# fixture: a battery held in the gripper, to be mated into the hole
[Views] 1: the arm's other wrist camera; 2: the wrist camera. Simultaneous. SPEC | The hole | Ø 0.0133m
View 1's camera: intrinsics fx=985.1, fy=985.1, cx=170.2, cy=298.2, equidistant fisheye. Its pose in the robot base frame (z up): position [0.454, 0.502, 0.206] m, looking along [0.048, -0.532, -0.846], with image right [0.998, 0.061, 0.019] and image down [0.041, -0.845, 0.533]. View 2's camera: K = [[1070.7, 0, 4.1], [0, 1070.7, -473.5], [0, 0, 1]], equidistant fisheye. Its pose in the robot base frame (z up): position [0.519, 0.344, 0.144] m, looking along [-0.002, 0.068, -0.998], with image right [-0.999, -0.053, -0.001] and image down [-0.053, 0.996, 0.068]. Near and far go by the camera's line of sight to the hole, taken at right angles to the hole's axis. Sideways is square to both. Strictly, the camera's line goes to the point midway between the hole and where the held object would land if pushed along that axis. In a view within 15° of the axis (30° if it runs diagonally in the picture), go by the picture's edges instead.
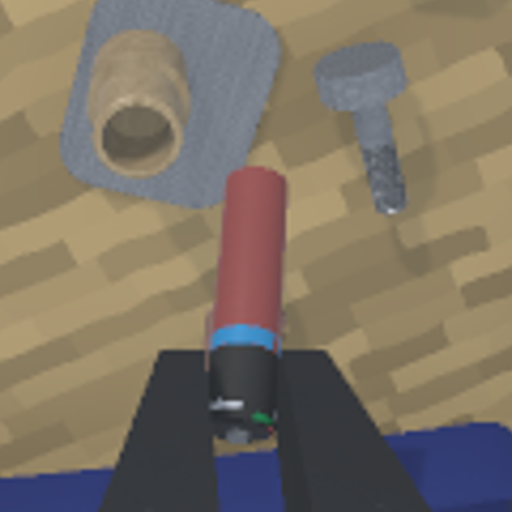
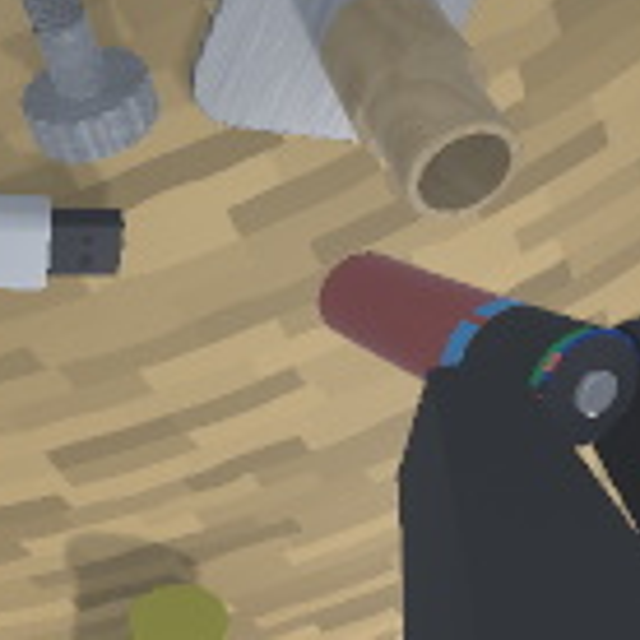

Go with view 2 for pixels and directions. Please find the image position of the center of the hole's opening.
(465, 173)
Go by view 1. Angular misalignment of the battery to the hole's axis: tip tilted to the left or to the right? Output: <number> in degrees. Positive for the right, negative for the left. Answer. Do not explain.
9.6
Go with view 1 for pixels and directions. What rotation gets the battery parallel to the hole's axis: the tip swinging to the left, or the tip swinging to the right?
left
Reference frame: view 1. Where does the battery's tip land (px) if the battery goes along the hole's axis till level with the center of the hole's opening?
(246, 138)
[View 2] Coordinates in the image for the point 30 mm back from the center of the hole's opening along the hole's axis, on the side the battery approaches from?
(557, 321)
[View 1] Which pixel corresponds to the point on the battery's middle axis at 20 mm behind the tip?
(249, 288)
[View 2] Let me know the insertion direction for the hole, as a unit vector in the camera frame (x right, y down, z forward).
[0.00, -0.07, 1.00]
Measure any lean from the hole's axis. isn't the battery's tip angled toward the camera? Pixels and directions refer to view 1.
yes
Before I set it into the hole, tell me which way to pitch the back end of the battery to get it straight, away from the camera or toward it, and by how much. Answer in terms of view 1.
Toward the camera by 29.6°
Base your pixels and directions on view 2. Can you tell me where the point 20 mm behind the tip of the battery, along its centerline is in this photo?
(445, 332)
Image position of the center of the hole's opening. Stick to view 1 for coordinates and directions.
(137, 138)
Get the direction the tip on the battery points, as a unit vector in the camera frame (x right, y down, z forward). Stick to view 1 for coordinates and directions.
[0.10, -0.88, 0.46]
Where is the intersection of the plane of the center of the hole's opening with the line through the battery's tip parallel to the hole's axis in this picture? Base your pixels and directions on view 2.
(319, 195)
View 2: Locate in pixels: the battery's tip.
(360, 293)
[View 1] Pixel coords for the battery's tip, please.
(256, 182)
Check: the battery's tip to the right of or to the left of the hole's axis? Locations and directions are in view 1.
right
